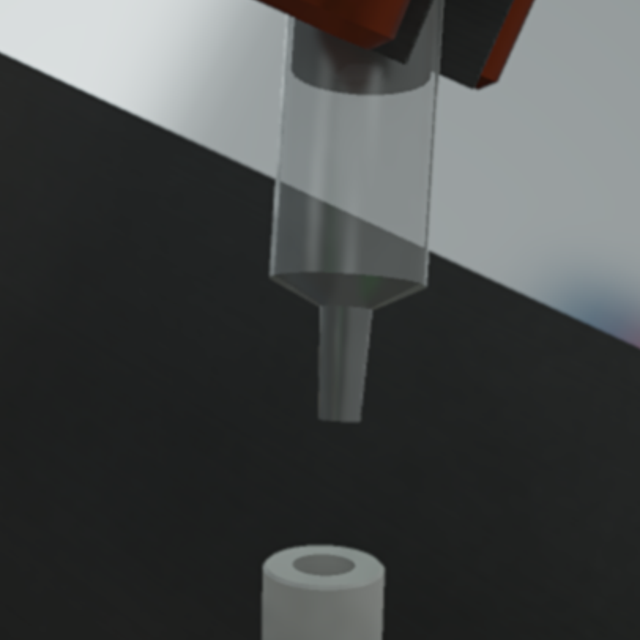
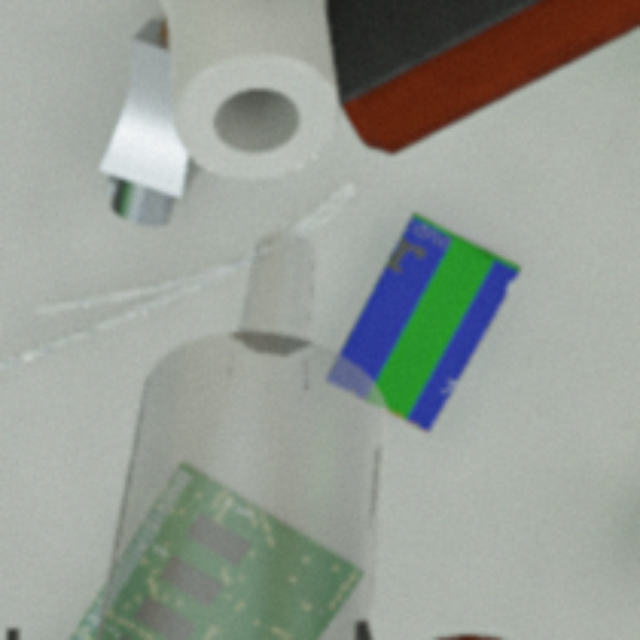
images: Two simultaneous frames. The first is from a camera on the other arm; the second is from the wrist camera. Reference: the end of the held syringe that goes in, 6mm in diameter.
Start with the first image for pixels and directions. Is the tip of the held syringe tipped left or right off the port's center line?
Left
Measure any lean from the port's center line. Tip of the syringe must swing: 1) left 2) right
2
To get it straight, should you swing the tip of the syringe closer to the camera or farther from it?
farther
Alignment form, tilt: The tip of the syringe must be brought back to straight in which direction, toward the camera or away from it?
The tip must be brought back 10° away from the camera.
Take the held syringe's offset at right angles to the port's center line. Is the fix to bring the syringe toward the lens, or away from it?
Away from the lens, 1.7 mm.
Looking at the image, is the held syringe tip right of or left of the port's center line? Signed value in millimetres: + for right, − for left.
1.3
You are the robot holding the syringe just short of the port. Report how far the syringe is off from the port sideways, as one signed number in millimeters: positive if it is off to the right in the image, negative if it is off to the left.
+1.3 mm
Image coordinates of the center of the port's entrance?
(323, 564)
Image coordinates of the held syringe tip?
(339, 420)
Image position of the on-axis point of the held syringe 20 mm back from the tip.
(349, 247)
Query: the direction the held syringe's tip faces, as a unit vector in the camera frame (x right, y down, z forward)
[-0.06, 1.00, -0.02]
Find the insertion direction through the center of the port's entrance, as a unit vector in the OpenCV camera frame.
[-0.02, 0.99, 0.15]
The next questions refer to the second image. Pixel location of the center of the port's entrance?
(256, 121)
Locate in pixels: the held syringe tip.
(285, 252)
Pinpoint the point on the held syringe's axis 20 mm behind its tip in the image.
(258, 456)
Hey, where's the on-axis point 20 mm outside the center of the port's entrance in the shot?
(274, 288)
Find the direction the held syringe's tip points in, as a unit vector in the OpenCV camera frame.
[0.12, -0.70, 0.71]
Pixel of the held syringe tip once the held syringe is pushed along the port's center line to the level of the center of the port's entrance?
(269, 103)
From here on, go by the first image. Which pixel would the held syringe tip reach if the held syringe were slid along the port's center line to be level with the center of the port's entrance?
(334, 570)
